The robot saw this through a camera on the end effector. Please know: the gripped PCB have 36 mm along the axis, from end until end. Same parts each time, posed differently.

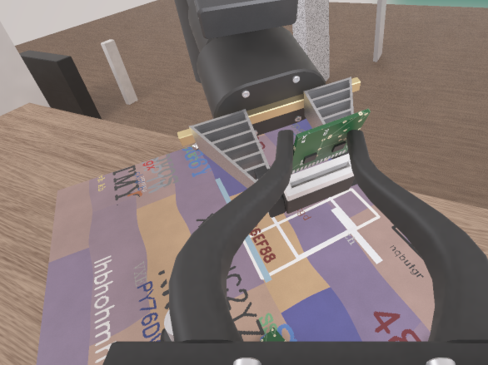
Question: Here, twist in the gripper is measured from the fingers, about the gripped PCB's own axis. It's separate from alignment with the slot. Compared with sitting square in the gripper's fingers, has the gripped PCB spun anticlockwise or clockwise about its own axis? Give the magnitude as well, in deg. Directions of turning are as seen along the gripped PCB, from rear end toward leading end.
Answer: Anticlockwise, 26 degrees
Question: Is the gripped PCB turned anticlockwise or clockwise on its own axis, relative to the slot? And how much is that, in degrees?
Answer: Anticlockwise, 3 degrees
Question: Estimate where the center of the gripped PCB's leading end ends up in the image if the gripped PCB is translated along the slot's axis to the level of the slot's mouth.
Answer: [315, 171]

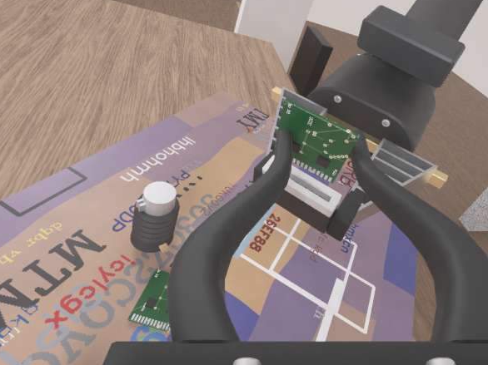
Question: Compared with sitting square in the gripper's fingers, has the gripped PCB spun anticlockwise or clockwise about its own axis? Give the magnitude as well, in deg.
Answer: Clockwise, 26 degrees
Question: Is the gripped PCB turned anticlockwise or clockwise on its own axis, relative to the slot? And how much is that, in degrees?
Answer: Anticlockwise, 6 degrees
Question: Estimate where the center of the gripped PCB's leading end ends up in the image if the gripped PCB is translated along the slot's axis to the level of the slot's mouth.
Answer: [302, 175]

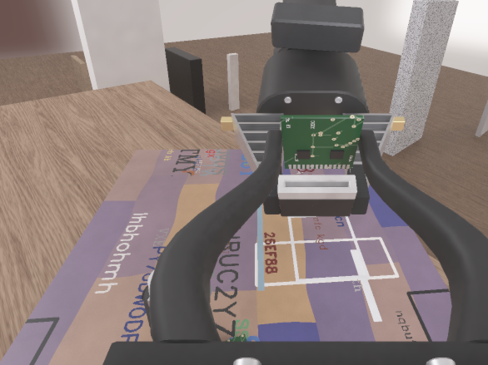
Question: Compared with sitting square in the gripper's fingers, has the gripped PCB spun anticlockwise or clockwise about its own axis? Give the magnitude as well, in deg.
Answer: 0 degrees
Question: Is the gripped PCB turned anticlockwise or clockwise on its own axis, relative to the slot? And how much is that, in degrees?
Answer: 0 degrees
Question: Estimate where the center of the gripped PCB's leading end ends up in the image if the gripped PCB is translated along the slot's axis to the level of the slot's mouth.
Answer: [317, 183]

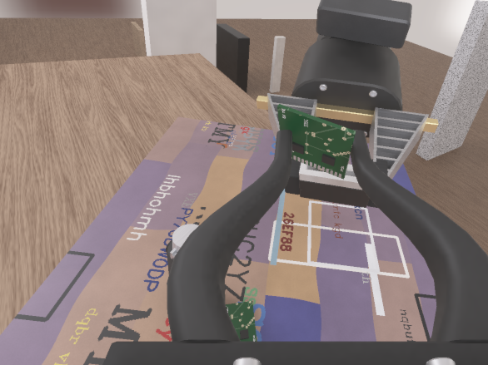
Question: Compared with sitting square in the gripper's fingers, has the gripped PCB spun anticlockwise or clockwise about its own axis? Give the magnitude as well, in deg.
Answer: Clockwise, 24 degrees
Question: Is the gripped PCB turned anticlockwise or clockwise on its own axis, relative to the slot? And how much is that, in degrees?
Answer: Clockwise, 14 degrees
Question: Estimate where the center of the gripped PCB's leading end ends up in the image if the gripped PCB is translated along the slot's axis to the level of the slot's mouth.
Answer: [312, 181]

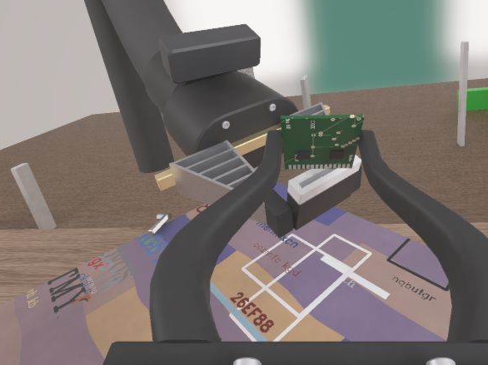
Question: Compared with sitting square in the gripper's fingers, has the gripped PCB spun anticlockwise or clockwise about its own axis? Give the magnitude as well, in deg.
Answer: Anticlockwise, 1 degree
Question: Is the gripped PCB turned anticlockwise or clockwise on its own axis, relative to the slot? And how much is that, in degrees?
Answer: Clockwise, 36 degrees
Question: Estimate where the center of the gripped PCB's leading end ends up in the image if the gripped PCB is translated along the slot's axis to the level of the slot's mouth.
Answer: [316, 176]

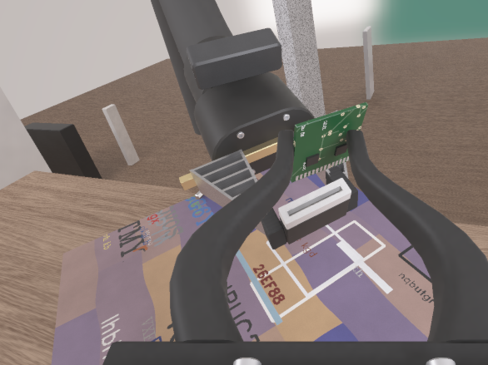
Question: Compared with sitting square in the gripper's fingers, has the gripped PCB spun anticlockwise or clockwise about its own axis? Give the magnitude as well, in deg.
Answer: Anticlockwise, 27 degrees
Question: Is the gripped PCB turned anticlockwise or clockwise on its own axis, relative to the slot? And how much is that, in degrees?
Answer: Clockwise, 1 degree
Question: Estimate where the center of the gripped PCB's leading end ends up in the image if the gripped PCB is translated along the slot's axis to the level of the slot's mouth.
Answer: [319, 198]

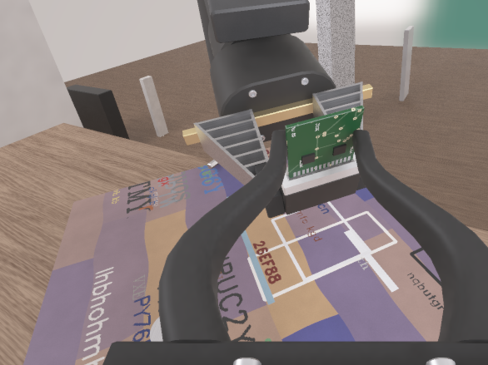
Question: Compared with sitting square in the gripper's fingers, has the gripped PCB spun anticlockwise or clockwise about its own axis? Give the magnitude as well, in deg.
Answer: Anticlockwise, 19 degrees
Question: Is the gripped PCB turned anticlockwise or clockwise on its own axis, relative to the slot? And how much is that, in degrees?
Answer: 0 degrees
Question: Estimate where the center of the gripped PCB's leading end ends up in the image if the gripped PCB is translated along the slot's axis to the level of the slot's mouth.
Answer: [321, 167]

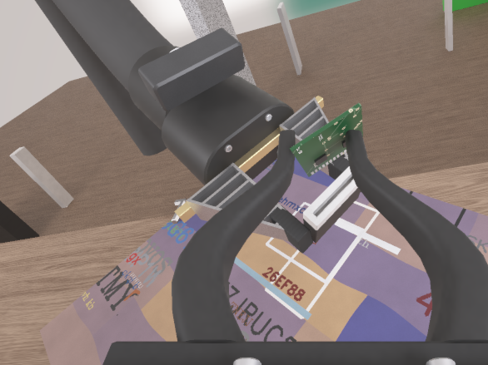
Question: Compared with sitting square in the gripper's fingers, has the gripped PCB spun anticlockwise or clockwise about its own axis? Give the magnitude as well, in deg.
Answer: Anticlockwise, 32 degrees
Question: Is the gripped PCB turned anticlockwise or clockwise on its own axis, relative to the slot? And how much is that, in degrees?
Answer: Clockwise, 15 degrees
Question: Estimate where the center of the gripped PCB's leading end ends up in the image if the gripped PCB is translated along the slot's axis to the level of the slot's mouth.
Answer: [331, 180]
